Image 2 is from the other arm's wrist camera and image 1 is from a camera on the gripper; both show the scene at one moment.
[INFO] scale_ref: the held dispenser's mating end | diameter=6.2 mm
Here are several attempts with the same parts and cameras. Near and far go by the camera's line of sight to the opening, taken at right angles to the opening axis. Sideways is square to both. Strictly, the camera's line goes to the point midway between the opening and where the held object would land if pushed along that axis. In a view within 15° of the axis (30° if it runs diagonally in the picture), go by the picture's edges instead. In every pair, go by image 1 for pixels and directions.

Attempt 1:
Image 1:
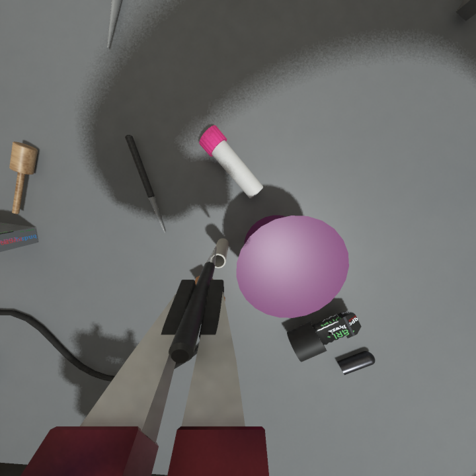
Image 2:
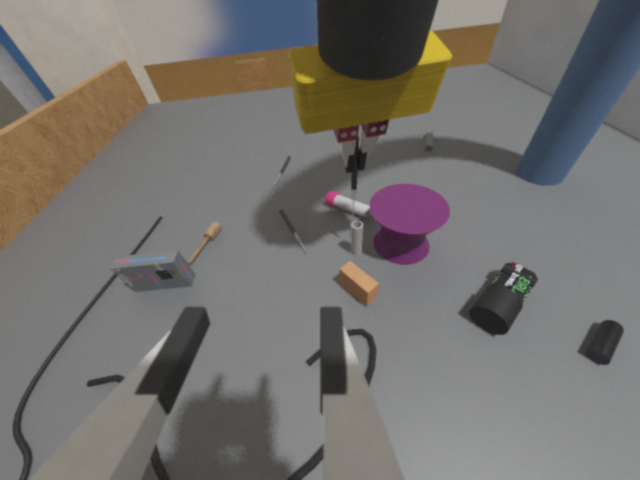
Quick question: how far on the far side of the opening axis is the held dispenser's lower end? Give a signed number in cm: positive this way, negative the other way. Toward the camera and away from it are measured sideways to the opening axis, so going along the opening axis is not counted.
-1.14
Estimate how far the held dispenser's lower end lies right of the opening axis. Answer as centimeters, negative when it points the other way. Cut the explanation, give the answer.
-0.52
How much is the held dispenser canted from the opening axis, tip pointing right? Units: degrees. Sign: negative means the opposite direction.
-1
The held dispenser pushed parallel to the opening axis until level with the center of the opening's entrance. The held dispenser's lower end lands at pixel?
[216, 246]
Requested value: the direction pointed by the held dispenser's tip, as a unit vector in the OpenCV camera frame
[-0.03, -0.24, 0.97]

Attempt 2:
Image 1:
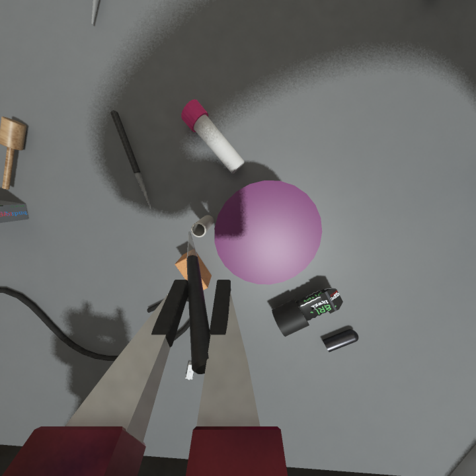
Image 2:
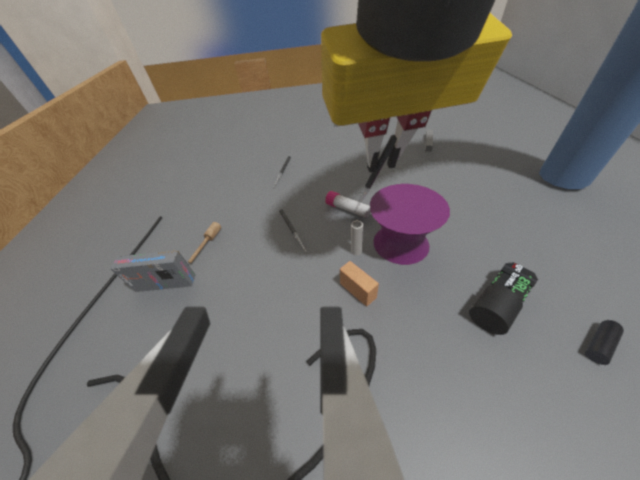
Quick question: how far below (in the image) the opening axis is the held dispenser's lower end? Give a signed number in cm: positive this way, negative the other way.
-0.23
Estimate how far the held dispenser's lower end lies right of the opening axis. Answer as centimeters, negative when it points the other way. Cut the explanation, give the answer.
-0.29
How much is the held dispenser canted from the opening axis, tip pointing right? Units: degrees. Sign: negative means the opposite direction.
-17
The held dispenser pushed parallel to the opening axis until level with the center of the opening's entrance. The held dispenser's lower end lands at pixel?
[195, 227]
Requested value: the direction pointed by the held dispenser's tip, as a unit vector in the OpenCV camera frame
[-0.29, -0.43, 0.85]

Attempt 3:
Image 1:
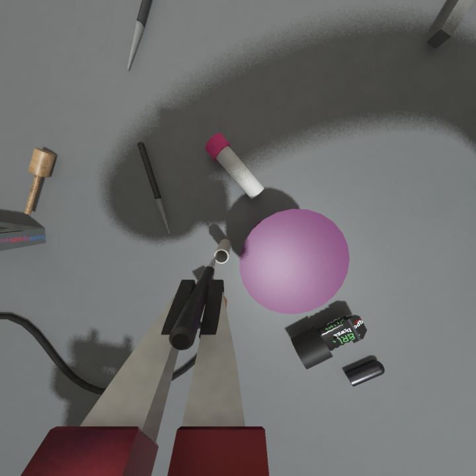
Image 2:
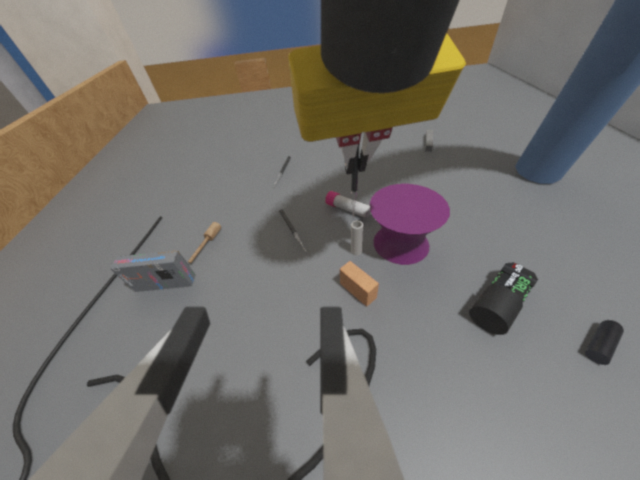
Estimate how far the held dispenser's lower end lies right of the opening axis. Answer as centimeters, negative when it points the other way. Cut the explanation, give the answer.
-0.47
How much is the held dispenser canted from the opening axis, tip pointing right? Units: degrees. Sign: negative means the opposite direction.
-1
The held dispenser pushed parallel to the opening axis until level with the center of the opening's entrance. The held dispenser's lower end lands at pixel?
[216, 254]
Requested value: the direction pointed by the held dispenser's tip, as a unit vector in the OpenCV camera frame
[-0.05, -0.11, 0.99]

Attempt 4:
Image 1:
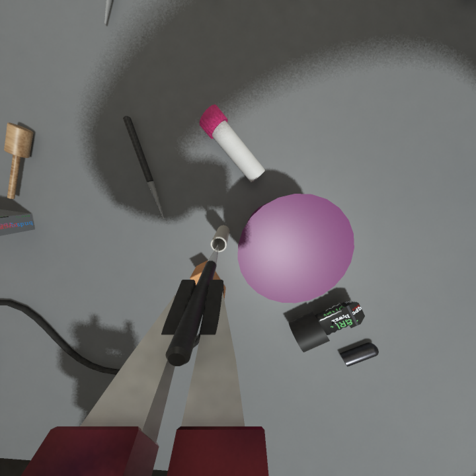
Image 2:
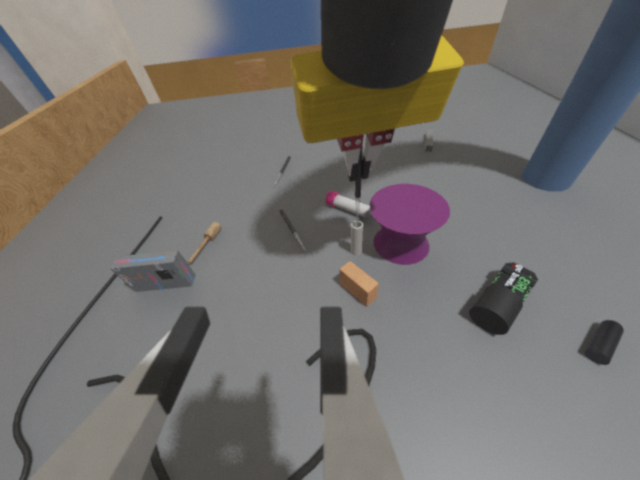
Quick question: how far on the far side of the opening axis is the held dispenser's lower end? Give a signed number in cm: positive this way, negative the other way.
0.00
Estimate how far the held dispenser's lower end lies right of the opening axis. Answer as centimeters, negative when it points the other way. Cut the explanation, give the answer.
0.00
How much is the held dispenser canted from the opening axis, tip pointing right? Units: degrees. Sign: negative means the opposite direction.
0
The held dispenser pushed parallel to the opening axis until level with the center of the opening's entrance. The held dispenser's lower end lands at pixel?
[218, 244]
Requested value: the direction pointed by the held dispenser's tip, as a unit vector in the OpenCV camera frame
[0.00, -0.27, 0.96]

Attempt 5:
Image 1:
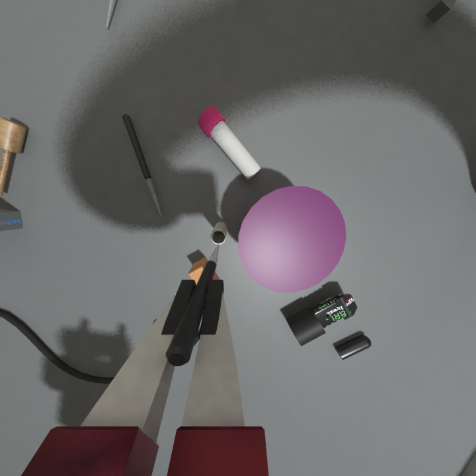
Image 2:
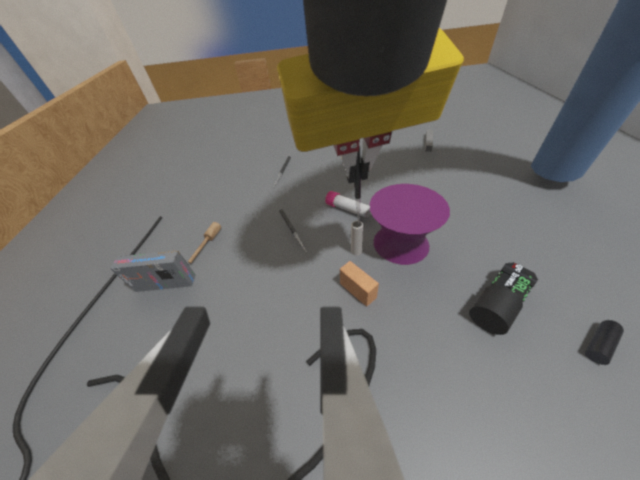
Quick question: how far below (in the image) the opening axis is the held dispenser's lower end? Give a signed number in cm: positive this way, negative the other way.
0.50
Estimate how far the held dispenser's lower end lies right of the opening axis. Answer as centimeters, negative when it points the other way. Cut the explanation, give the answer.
0.02
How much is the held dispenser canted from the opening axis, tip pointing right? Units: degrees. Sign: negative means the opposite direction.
3
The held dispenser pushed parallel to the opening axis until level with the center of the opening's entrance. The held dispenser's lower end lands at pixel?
[218, 243]
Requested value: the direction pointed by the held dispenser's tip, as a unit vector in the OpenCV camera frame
[0.00, -0.27, 0.96]

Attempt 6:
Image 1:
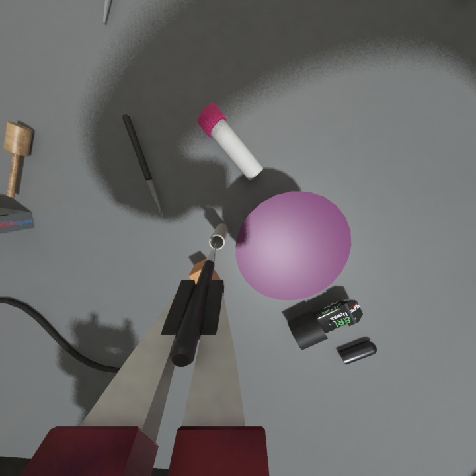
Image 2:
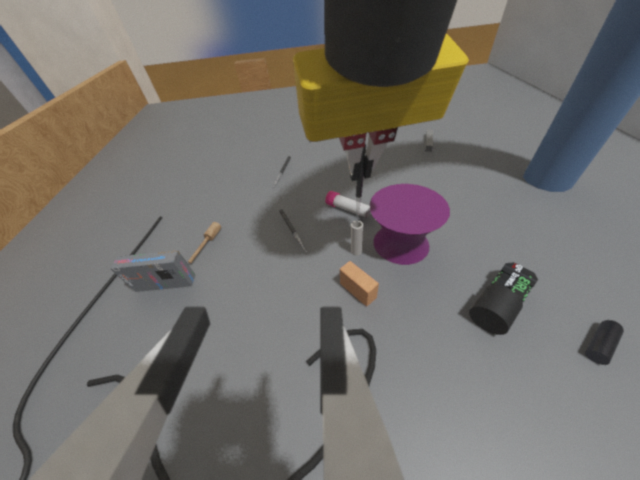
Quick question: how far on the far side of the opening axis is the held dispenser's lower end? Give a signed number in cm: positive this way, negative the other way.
0.14
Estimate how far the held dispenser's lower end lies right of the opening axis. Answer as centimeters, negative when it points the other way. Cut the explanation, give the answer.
-0.04
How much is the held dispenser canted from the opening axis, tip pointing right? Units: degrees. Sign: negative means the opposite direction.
-2
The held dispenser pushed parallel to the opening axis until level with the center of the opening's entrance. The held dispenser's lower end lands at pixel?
[215, 243]
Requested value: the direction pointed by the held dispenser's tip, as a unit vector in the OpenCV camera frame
[-0.04, -0.28, 0.96]
